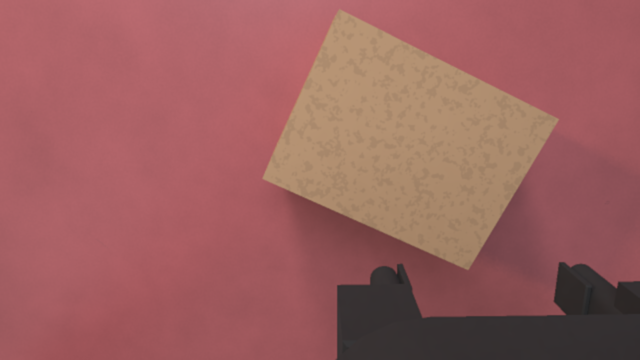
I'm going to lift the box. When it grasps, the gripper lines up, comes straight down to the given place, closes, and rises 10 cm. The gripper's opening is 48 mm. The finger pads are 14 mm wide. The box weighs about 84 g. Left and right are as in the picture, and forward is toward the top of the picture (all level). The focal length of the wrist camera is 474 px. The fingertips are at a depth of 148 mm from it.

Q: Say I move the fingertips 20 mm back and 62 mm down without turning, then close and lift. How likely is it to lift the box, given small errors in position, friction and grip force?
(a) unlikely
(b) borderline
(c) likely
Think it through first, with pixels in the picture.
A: Open fingertips: (376, 257) and (483, 256)
Their height above the table: 33 mm
Way in: clear.
The fingers overlap it by 23 mm from their tips.
They meet a corner or a slope.
That's too steep for friction to hold.
Answer: a
